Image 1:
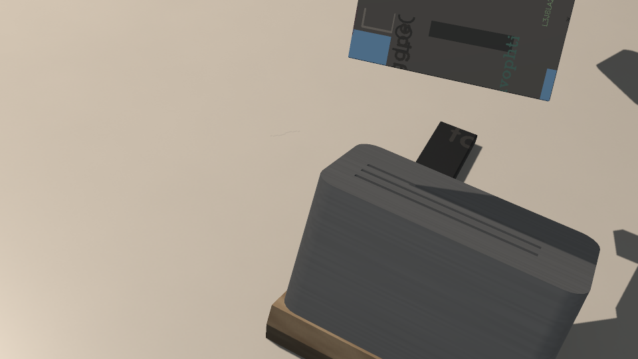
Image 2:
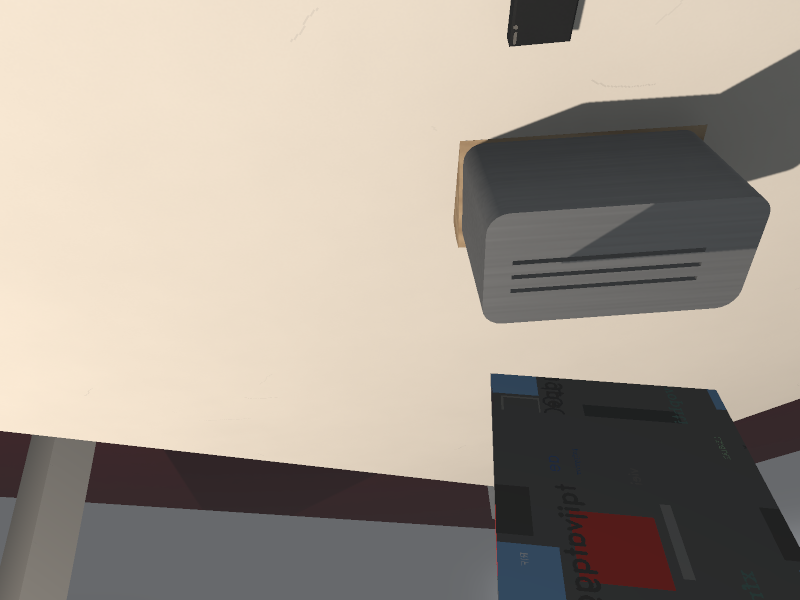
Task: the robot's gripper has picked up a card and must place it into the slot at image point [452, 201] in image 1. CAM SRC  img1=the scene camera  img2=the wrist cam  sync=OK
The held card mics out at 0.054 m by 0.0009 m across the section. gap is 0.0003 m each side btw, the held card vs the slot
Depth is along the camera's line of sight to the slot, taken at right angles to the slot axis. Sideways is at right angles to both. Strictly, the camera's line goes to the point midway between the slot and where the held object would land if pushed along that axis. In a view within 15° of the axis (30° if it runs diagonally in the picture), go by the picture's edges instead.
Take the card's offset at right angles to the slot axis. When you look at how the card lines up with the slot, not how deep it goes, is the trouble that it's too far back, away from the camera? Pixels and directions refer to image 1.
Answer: No

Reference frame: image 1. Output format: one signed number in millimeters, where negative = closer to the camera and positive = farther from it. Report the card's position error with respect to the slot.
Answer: -9.9

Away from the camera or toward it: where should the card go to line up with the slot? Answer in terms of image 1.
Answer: Away from it

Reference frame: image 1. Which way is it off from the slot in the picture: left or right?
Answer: Left

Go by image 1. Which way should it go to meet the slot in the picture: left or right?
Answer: Right

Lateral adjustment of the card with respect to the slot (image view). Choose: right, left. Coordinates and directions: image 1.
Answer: Right

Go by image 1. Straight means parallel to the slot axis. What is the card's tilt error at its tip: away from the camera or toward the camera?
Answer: The tip is off by 9° toward the camera.

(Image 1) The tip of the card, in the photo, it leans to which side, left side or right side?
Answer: right
